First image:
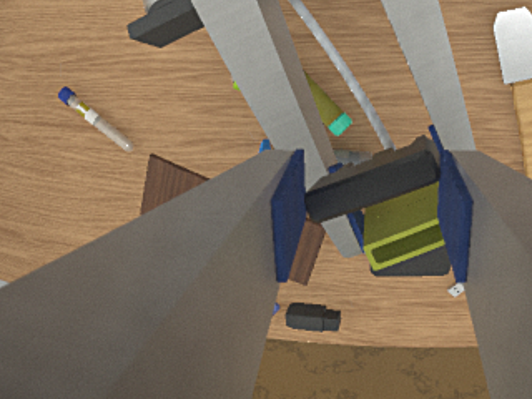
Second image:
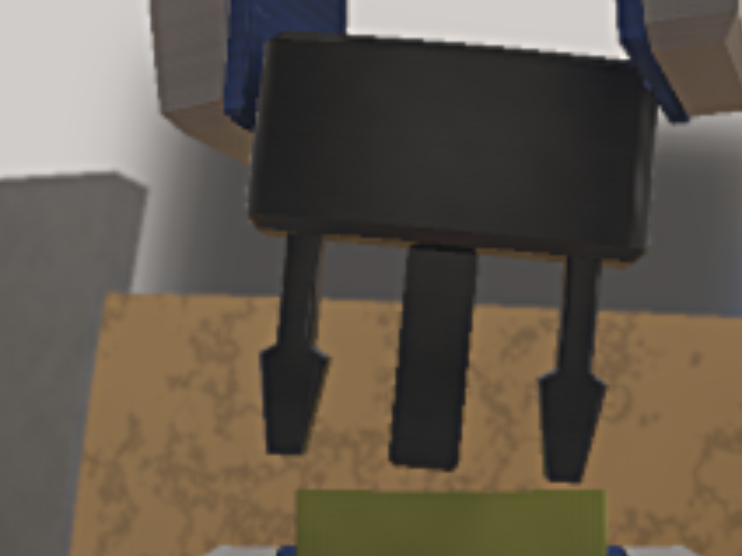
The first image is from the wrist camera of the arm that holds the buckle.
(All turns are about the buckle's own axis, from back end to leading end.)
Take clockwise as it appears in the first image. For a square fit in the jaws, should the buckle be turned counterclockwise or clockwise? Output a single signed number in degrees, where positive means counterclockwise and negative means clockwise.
-22
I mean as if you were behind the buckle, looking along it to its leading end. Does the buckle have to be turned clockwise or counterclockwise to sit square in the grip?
clockwise
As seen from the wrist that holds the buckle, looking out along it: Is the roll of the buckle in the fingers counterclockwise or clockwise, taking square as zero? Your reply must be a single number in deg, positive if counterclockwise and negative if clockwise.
22
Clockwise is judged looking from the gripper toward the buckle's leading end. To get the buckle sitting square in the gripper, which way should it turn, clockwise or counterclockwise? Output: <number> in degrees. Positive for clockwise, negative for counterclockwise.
22
